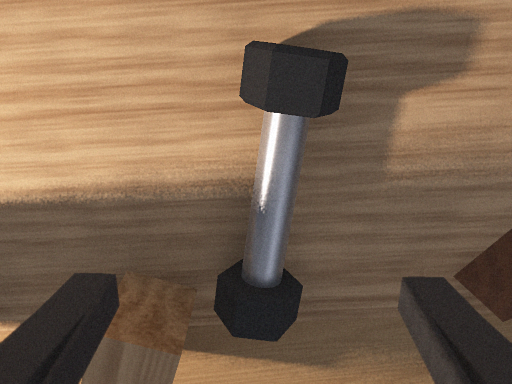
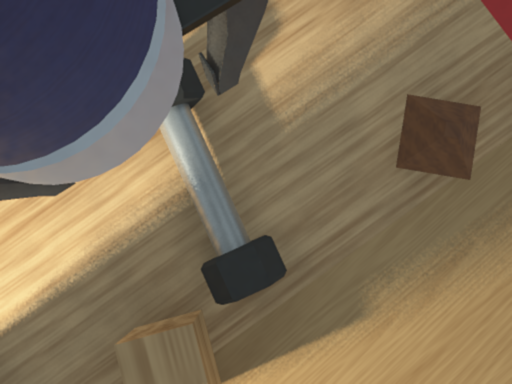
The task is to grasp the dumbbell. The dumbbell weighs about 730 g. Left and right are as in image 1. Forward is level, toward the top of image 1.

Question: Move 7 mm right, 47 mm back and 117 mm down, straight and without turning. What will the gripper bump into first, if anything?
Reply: Nothing

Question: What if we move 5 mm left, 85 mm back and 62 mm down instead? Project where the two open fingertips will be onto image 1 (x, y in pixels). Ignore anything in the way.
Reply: [167, 369] and [327, 371]

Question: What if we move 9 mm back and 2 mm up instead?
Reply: [119, 323] and [398, 327]
